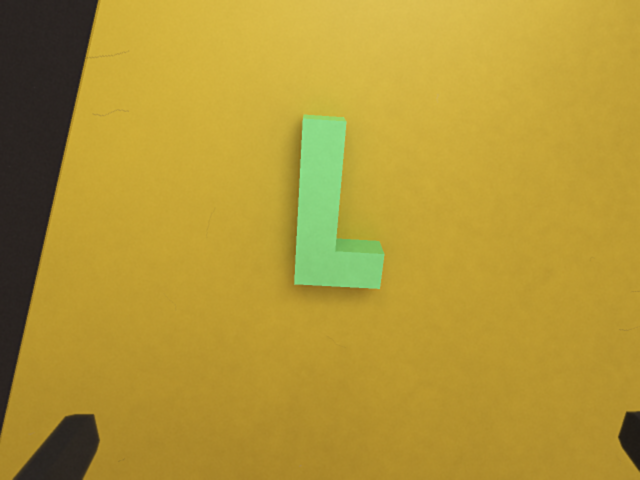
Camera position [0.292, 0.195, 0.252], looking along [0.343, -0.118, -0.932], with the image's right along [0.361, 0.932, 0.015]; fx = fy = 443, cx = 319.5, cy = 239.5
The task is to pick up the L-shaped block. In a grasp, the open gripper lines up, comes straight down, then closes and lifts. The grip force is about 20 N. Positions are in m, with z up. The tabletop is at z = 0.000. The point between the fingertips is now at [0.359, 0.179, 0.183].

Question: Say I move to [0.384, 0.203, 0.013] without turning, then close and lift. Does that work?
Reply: Yes

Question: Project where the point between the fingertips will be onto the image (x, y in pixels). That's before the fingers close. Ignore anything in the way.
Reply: [385, 223]

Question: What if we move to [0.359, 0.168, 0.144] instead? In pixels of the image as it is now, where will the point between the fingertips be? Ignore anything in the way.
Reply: [312, 335]

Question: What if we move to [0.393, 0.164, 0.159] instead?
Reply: [345, 466]

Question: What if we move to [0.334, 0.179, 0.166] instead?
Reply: [317, 287]

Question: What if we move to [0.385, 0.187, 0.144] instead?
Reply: [402, 386]
